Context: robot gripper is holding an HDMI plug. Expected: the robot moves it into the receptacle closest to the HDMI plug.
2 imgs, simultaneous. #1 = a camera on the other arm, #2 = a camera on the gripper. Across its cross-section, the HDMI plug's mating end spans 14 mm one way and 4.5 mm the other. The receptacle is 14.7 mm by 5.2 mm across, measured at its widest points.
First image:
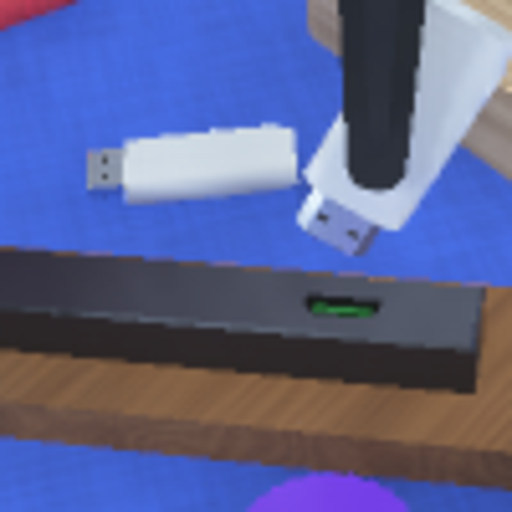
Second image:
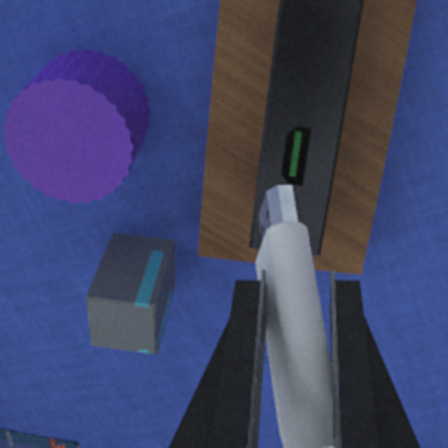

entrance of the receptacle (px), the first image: [341, 306]
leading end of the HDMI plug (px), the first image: [329, 238]
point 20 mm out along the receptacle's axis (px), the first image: [335, 228]
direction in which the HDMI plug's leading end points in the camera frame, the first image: [-0.47, 0.72, 0.52]
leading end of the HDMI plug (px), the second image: [273, 202]
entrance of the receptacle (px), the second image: [295, 156]
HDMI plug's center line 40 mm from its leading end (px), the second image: [305, 404]
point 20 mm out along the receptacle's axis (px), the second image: [294, 202]
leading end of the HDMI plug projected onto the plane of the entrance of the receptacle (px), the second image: [277, 152]
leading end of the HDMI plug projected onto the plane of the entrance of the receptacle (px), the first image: [336, 321]
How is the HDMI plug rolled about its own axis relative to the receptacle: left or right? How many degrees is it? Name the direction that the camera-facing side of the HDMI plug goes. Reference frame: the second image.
right, 2°
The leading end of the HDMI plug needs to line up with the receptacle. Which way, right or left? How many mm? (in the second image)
right, 4.0 mm
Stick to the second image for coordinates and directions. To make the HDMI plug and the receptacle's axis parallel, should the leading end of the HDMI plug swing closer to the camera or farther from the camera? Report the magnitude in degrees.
farther, 31°
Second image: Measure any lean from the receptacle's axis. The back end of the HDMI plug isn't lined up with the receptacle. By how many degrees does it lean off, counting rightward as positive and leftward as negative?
+11°
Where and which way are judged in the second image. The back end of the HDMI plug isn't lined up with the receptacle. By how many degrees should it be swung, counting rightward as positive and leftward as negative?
-11°
